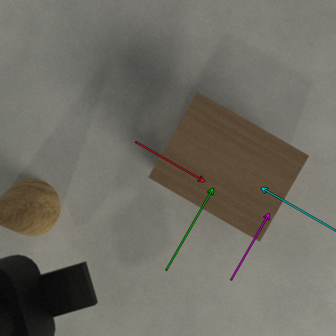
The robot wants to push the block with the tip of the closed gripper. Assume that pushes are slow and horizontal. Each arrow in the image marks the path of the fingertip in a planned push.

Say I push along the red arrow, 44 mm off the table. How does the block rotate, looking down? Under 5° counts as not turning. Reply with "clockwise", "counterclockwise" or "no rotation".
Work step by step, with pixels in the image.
The push goes from (136, 142) to (204, 181).
In the image, it goes mostly right.
The center of mass is at (225, 167).
The push's line passes below the center of mass.
Pushing right, below the center of mass, turns it counterclockwise.
Answer: counterclockwise
